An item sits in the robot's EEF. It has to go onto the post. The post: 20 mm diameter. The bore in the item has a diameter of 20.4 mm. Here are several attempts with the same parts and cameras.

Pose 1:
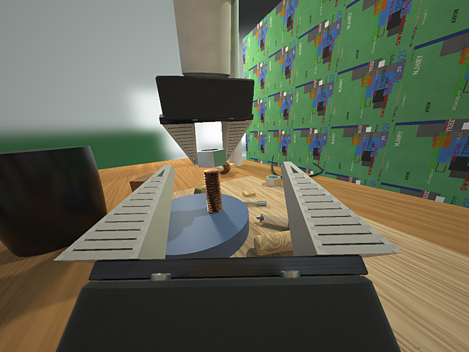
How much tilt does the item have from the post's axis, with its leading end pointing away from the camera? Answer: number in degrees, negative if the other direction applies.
0
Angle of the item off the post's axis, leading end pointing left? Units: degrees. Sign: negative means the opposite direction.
0
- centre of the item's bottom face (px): (211, 164)
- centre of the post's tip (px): (211, 170)
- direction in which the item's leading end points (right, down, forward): [0.07, 0.95, 0.30]

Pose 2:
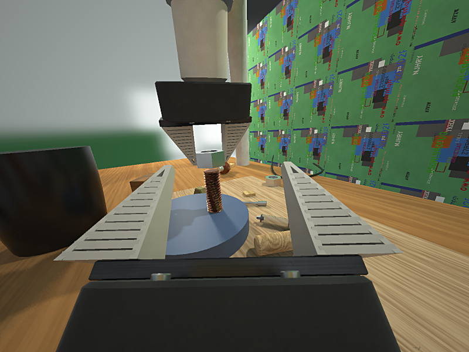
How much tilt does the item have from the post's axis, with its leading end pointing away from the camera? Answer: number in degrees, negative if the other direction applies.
0
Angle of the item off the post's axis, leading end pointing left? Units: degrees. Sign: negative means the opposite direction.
0
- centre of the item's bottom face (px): (210, 165)
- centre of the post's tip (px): (211, 170)
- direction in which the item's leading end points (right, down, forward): [0.06, 0.95, 0.30]

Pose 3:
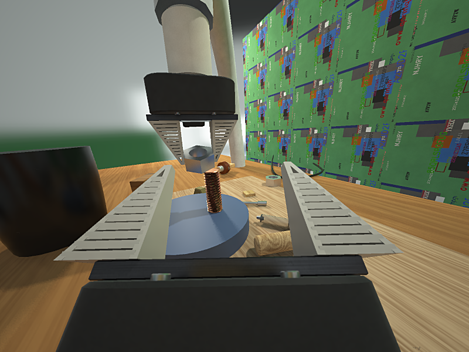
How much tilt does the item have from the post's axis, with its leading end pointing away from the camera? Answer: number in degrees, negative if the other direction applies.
22
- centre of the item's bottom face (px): (200, 165)
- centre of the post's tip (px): (211, 170)
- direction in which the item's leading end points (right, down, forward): [-0.01, 0.78, 0.63]

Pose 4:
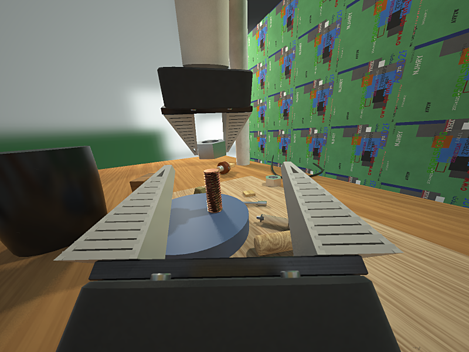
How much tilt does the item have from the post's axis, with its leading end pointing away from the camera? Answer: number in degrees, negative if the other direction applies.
6
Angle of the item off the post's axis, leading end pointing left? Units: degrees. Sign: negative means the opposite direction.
-2
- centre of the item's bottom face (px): (212, 155)
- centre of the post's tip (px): (211, 170)
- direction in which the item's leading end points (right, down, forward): [0.08, 0.92, 0.39]

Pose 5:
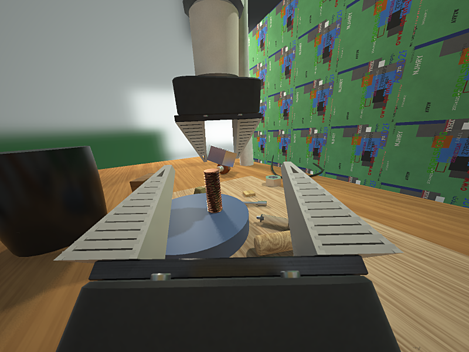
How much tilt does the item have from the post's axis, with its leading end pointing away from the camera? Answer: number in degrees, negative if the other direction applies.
-3
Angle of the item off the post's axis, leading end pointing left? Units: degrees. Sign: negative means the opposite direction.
21
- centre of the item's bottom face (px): (218, 162)
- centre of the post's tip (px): (211, 170)
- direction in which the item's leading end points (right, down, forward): [-0.30, 0.93, 0.20]

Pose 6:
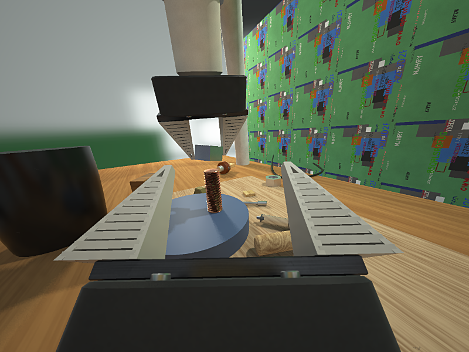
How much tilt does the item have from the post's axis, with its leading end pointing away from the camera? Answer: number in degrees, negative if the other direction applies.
-4
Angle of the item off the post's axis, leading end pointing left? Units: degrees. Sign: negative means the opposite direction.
8
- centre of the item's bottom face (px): (208, 159)
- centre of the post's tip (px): (211, 170)
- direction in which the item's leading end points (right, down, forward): [-0.07, 0.97, 0.22]

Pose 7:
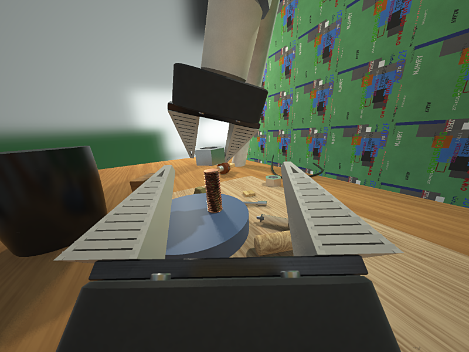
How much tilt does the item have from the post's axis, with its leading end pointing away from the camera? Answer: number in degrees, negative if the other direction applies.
2
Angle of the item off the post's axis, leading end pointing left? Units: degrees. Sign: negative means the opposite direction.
0
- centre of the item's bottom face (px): (210, 162)
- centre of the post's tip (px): (211, 170)
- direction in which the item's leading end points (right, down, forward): [0.06, 0.94, 0.33]

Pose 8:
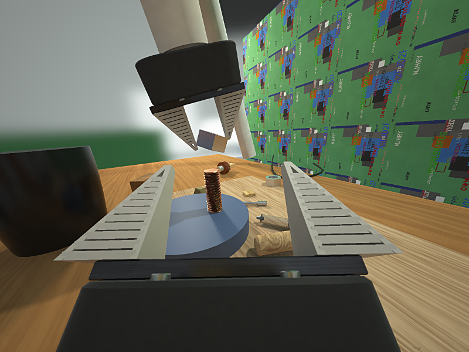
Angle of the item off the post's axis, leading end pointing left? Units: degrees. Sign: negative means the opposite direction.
20
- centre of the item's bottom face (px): (209, 147)
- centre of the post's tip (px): (211, 170)
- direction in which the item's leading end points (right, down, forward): [-0.29, 0.92, 0.27]
